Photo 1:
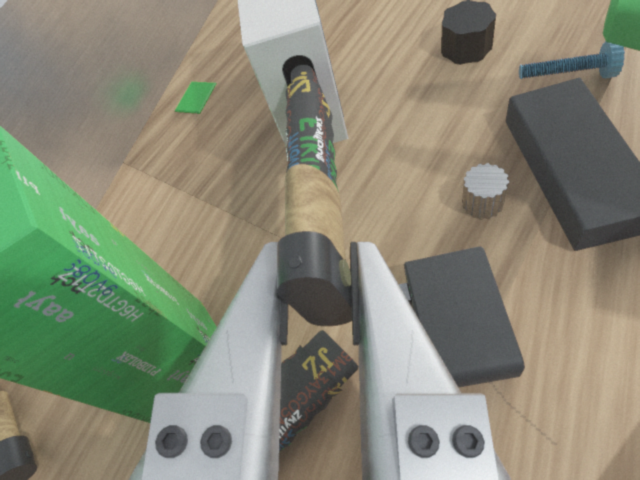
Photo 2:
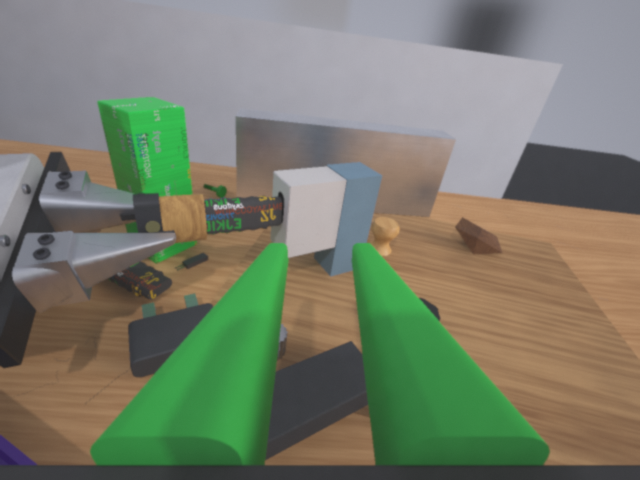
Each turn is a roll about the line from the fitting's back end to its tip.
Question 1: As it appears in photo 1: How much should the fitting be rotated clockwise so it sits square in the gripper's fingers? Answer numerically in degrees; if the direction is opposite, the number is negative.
+19
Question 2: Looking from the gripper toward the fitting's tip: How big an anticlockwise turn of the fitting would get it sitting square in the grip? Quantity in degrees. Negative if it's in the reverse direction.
-19
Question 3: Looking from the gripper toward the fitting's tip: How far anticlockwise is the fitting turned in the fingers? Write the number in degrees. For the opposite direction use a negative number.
+19
